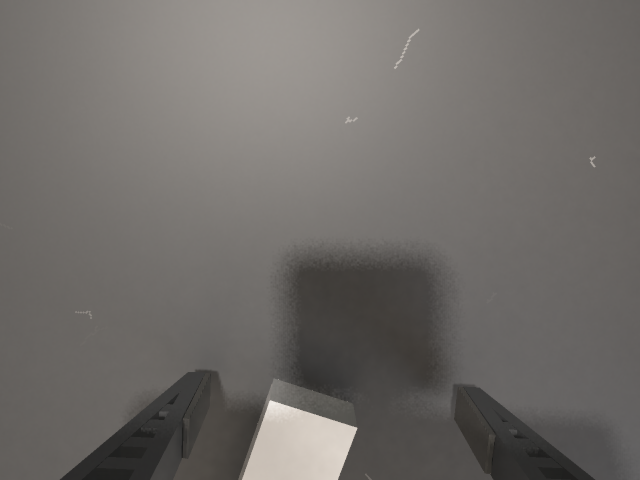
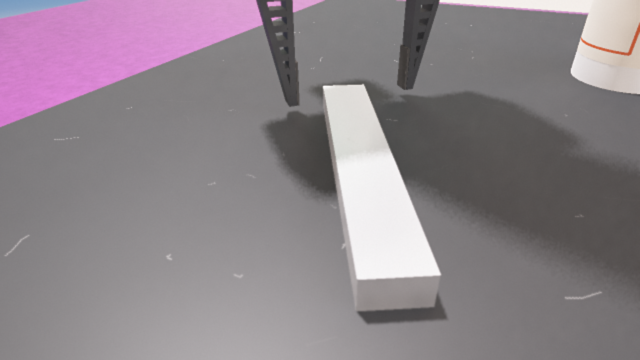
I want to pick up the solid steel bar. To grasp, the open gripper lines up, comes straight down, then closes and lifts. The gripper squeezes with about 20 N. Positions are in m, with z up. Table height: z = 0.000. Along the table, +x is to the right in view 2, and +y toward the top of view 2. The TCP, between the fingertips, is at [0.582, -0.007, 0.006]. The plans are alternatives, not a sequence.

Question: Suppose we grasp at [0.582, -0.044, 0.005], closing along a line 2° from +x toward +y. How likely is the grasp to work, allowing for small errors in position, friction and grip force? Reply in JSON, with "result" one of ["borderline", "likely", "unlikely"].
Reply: {"result": "likely"}

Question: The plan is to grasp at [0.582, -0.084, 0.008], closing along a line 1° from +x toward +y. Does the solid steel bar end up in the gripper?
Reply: Yes

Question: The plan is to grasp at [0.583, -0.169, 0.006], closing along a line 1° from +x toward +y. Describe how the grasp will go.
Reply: The fingers miss it, and close on air.

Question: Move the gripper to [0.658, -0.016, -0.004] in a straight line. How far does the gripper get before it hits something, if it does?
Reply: About 0.015 m

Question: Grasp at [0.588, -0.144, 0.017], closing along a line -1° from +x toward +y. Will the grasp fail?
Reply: Yes.

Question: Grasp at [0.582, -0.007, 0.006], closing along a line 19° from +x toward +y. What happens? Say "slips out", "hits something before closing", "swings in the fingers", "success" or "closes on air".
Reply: slips out

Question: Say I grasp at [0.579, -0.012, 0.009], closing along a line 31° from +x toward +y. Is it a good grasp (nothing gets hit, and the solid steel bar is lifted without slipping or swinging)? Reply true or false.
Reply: false

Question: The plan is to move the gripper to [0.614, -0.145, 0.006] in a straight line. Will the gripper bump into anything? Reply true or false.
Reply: true

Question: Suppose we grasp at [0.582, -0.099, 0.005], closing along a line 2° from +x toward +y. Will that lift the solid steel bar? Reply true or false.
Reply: true

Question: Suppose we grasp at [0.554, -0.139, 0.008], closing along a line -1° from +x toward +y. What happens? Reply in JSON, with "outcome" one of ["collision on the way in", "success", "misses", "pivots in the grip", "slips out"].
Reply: {"outcome": "collision on the way in"}

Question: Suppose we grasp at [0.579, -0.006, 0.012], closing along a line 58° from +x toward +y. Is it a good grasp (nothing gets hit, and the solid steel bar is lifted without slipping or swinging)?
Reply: No.

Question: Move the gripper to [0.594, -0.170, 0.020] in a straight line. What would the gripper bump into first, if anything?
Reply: Nothing

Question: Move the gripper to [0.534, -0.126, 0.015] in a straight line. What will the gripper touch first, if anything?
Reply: The solid steel bar

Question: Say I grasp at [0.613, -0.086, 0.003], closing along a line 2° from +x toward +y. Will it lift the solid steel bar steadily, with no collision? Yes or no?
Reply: No
